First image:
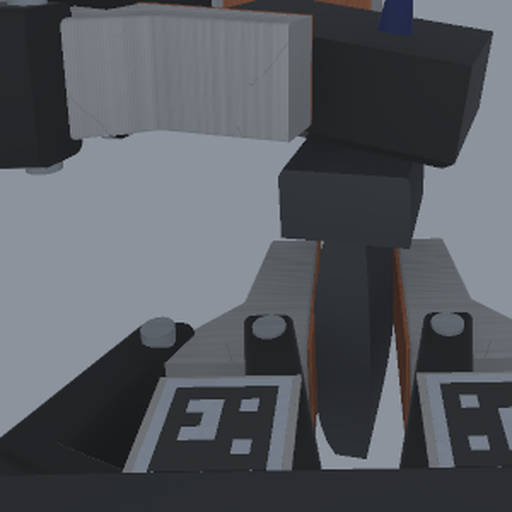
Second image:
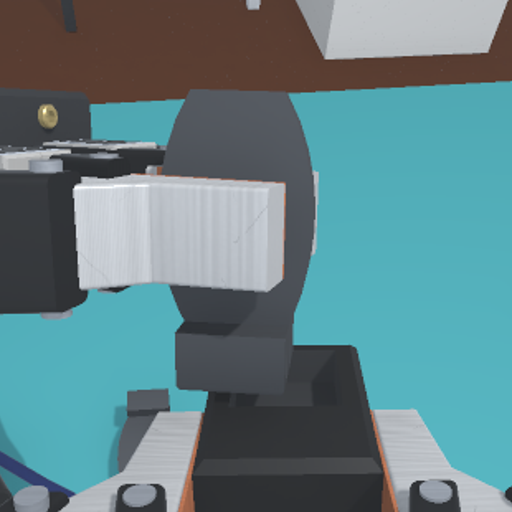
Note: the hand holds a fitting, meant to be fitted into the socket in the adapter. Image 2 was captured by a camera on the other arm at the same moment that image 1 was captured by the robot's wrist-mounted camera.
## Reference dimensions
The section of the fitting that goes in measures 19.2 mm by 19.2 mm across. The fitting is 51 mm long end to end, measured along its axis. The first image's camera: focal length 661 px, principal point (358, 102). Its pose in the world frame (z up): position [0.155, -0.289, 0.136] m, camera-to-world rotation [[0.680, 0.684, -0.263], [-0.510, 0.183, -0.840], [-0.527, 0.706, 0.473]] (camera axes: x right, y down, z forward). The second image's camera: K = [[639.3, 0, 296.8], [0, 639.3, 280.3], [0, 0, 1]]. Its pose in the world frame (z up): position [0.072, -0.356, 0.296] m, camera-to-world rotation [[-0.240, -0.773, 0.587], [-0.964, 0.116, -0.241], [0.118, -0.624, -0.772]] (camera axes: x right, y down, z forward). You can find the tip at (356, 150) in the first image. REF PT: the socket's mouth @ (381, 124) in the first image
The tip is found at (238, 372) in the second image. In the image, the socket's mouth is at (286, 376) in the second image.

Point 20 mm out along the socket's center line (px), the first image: (366, 231)
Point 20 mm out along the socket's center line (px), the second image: (285, 281)
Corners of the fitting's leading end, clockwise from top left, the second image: (201, 352), (290, 356), (281, 395), (179, 389)
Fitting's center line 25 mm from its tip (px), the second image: (239, 243)
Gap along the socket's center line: 1.9 mm
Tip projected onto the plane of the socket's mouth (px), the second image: (238, 380)
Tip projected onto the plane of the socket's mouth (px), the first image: (357, 139)
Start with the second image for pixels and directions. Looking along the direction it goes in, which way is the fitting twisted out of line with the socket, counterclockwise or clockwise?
It's twisted 5° clockwise out of line.
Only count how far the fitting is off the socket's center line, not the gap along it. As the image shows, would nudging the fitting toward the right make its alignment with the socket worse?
No
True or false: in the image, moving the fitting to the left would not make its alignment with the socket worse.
False
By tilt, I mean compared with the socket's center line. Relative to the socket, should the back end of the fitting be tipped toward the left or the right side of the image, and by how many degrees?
Toward the left side, 2 degrees
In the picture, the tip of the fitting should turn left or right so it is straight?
right
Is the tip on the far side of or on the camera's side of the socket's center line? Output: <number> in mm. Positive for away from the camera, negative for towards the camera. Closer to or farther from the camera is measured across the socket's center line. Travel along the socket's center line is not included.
-1.1
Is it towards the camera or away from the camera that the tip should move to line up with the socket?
Away
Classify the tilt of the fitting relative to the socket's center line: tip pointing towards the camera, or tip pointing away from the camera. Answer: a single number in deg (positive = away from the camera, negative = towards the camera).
-7
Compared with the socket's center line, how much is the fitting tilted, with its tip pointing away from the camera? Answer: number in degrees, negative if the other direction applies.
-7
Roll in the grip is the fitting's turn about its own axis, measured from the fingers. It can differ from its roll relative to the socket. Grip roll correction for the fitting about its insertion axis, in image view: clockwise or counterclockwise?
clockwise
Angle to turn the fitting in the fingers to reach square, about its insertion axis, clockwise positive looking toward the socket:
+12°
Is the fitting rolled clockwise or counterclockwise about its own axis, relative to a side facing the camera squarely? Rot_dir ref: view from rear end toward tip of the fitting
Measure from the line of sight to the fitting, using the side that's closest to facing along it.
Clockwise
